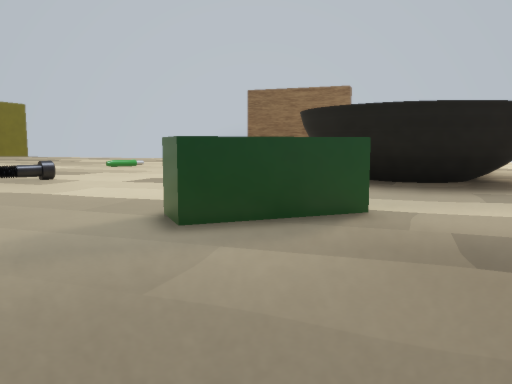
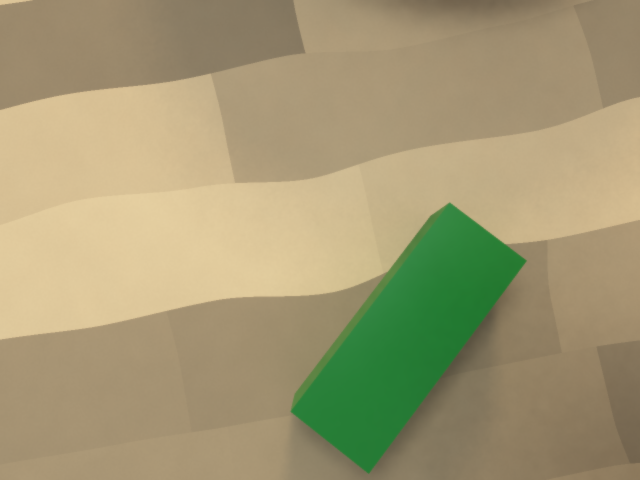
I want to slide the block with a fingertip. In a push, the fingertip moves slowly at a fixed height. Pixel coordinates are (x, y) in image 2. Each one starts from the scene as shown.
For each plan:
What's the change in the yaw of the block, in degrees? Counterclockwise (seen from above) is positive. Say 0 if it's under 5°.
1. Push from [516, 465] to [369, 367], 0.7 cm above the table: -36
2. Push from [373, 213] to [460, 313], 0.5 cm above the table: -52
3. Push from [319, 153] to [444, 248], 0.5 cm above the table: -30
